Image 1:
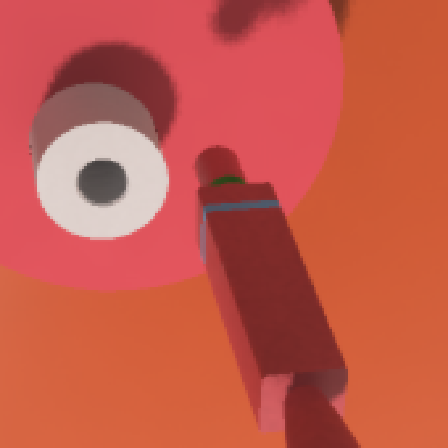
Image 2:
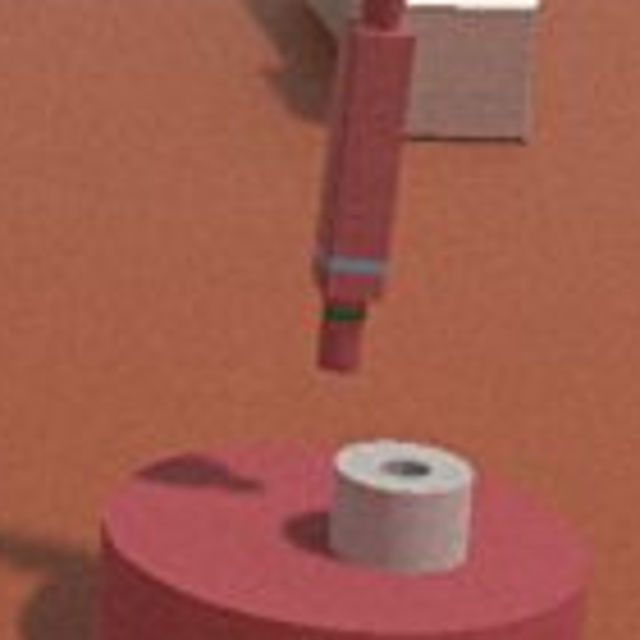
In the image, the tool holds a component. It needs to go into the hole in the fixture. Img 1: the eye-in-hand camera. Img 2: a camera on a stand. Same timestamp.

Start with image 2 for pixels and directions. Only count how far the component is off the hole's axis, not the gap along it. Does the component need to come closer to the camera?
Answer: Yes.

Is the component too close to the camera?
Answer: No.

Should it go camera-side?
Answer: Yes.

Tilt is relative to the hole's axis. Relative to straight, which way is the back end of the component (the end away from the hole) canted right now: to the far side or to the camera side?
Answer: Far side

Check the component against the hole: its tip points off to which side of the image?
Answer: Left

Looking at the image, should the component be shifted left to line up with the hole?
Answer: No

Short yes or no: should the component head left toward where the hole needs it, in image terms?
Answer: No
